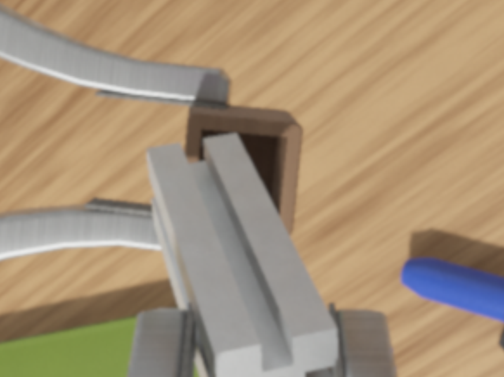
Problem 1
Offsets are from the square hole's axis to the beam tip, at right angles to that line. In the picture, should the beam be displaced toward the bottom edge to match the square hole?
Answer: Yes

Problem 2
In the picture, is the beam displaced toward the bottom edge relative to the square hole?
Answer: No

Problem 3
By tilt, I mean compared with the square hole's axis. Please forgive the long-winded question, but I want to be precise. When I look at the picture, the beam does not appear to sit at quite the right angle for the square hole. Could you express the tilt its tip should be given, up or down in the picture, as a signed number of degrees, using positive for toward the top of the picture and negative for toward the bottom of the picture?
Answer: -20°

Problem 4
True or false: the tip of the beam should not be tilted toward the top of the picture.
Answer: True

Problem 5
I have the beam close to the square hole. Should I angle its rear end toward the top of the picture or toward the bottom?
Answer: Top

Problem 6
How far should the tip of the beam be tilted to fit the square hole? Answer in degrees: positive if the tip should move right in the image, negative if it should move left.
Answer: +12°

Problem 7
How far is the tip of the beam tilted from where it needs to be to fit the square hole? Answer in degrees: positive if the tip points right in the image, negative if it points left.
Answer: -12°

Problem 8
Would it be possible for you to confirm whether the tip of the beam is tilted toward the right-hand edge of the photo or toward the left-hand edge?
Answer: It is tilted toward the left-hand edge.

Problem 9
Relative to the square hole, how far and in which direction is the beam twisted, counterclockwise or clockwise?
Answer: It's twisted 12° counterclockwise.

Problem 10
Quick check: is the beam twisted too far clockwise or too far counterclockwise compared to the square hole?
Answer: counterclockwise

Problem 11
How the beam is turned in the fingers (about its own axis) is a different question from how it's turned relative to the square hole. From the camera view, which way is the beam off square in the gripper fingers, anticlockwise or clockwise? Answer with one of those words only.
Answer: anticlockwise

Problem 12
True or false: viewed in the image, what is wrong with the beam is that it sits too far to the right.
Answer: False

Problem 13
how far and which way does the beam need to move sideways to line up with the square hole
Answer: 8.0 mm right
